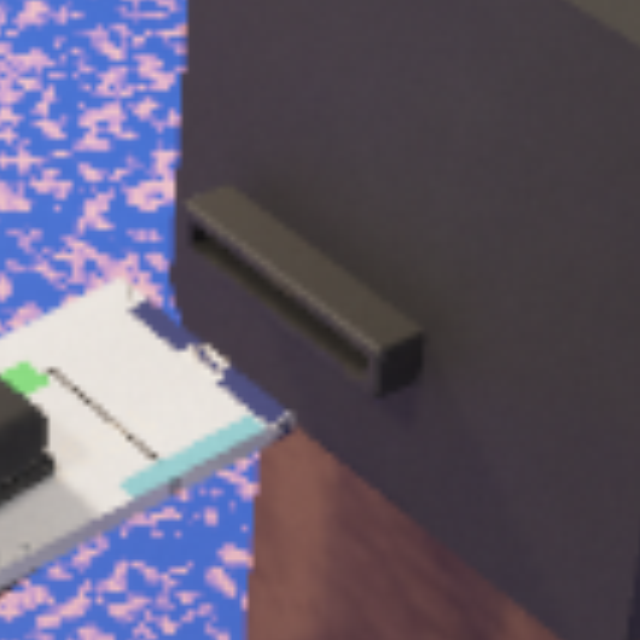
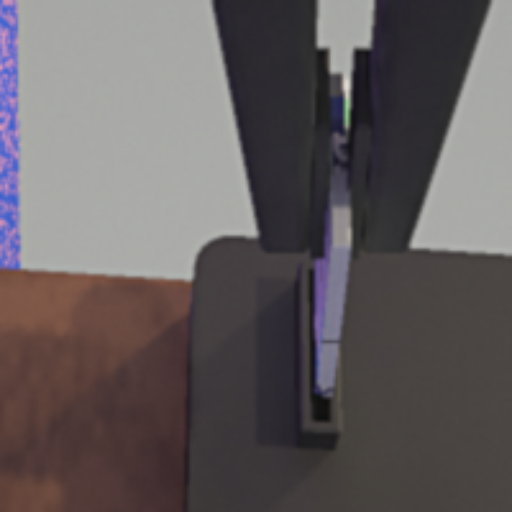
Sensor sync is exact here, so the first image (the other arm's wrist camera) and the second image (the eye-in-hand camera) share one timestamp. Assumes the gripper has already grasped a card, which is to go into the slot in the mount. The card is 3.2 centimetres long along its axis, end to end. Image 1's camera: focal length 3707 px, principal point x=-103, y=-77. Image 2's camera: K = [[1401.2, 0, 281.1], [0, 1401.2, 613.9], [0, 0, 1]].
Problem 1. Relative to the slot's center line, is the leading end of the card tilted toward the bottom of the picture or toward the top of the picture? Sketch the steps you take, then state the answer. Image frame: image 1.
Leading end at x=206, y=352
10 mm back along its center line: x=116, y=398
If it were straight, that would be at x=116, y=390
The difference has a component of 7.4 px toward the bottom of the picture
At about 11.57 px/mm, that's 7.4 / 11.57 = 0.6 mm
Its back end leans asin(0.6 / 10) = 3° that way, so its leading end points toward the top of the picture
Final answer: Up

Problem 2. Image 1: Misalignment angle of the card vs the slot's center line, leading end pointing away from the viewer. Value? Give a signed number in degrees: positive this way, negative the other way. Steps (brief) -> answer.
If it were straight, the card would be seen about 58° from end-on
It's seen about 62° from end-on
Its back end leans 62 - 58 = 4° away from the viewer, so its leading end points toward the viewer
Final answer: -4

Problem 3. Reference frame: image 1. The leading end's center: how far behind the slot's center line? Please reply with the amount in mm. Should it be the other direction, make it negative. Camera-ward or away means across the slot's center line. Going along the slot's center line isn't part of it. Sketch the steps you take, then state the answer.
Image 1: leading end at x=206, y=352, slot at x=276, y=299
Image 2: leading end at x=323, y=316, slot at x=320, y=343
Let g be the gap along the axis, d the offset away from image 1's camera, and s the offset downward in image 1
s ≈ 1.9 mm
In image 1 it looks 7.5 mm out along the axis: 0.84 g + 0.55 d = 7.5
In image 2 it looks -0.5 mm across the axis (right is positive): -0.85 d - 0.53 s = -0.5
Solving: g = 9.3 mm, d = -0.6 mm
Final answer: -0.6

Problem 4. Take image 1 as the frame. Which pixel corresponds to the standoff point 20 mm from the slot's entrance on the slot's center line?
x=98, y=373

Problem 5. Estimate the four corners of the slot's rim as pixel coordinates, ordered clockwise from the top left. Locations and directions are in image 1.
x=191, y=219, x=367, y=356, x=365, y=382, x=189, y=245

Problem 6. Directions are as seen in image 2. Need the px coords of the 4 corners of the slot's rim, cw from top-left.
x=308, y=268, x=329, y=269, x=331, y=422, x=310, y=421

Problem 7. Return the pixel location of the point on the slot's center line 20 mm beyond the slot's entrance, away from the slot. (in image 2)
x=342, y=258

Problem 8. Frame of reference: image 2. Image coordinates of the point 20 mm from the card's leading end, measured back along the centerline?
x=332, y=222

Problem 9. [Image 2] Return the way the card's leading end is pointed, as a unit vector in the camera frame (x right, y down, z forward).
[-0.03, 0.37, 0.93]

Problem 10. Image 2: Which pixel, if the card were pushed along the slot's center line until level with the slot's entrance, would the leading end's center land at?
x=313, y=354

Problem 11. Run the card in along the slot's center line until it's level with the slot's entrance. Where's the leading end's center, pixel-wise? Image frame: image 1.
x=288, y=318

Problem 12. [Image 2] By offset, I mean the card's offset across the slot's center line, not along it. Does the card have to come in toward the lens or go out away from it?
out
